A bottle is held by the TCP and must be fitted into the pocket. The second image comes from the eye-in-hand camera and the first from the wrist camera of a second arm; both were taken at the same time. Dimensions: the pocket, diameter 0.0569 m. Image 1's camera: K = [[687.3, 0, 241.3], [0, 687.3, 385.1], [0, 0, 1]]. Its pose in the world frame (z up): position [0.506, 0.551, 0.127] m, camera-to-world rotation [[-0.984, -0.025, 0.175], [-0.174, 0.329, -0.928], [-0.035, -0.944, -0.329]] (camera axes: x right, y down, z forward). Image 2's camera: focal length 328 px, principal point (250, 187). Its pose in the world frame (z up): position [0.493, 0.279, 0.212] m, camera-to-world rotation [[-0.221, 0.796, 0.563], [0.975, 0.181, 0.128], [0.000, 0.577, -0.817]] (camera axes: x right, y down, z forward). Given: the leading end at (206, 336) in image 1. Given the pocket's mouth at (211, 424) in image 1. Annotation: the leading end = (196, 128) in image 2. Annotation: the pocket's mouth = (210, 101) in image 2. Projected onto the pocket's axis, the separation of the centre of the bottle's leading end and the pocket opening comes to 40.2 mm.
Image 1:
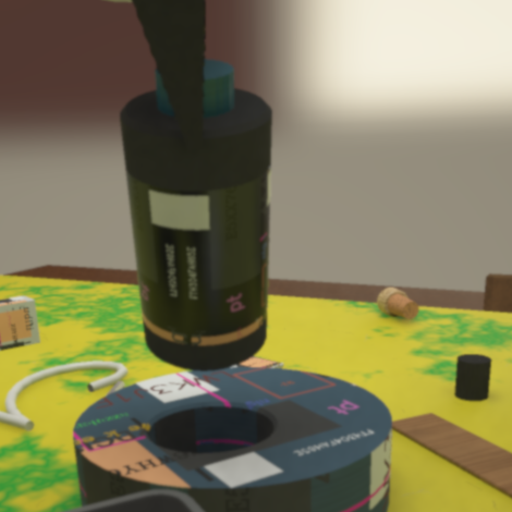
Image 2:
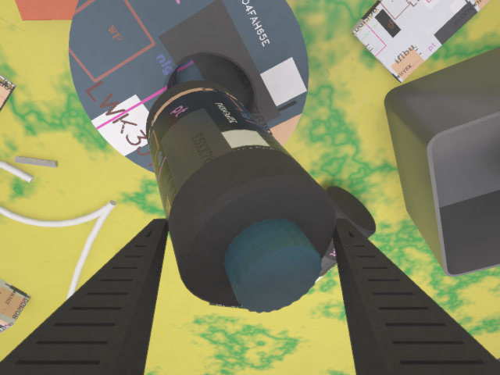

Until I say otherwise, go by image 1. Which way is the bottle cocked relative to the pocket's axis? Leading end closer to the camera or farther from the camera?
farther

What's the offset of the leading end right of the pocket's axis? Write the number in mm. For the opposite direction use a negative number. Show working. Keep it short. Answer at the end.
Leading end at (206, 336), pocket at (211, 424)
Gap along the axis ≈ 40.2 mm
Pushed straight in, it lands at (210, 422)
Its miss has a component of 0.1 px left
Scale that way ≈ 2.21 px/mm
Offset = 0.1 / 2.21 = 0.0 mm
So: 0.0

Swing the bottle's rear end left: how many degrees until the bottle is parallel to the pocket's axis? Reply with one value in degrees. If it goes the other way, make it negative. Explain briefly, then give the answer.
Leading end at (206, 336)
50 mm back along its center line: (201, 231)
If it were straight, that would be at (199, 219)
The difference has a component of 1.0 px right
At about 2.49 px/mm, that's 1.0 / 2.49 = 0.4 mm
Its rear end leans asin(0.4 / 50) = 0° that way
So: 0

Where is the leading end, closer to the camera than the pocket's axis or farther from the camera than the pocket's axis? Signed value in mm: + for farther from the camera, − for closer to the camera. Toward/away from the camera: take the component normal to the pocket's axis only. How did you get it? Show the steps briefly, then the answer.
Image 1: leading end at (206, 336), pocket at (211, 424)
Image 2: leading end at (196, 128), pocket at (210, 101)
Let g be the gap along the axis, d the offset away from image 1's camera, and s the offset to the right in image 1
s ≈ 0.0 mm
In image 1 it looks 38.5 mm out along the axis: 0.93 g + 0.38 d = 38.5
In image 2 it looks -3.3 mm across the axis (right is positive): -0.94 d - 0.33 s = -3.3
Solving: g = 40.0 mm, d = 3.5 mm
So: +3.5
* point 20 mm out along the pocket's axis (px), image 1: (208, 383)
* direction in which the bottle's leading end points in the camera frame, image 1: [0.00, 0.77, 0.63]
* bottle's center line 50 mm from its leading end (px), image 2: (222, 175)
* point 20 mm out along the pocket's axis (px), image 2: (206, 113)
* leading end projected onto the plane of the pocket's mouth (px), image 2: (204, 101)

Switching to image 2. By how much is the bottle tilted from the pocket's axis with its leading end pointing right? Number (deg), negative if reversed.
-19

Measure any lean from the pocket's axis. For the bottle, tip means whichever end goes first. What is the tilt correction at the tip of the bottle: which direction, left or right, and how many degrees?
Right, 19°
